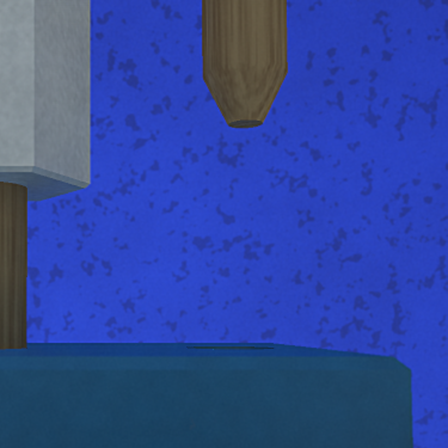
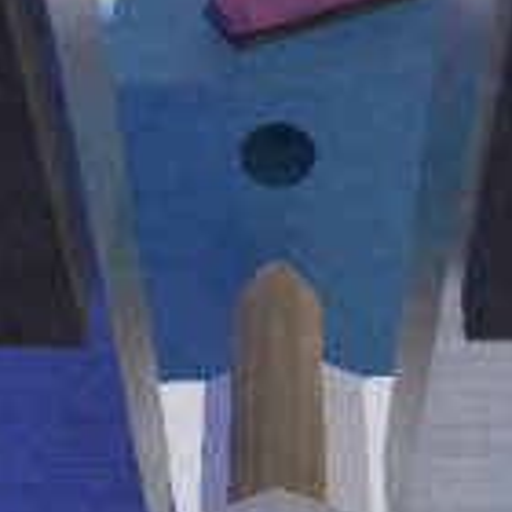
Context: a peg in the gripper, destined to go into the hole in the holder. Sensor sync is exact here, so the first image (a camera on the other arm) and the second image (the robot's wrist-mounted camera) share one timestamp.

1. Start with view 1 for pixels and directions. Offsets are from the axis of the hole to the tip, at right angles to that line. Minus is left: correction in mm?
-2.0 mm
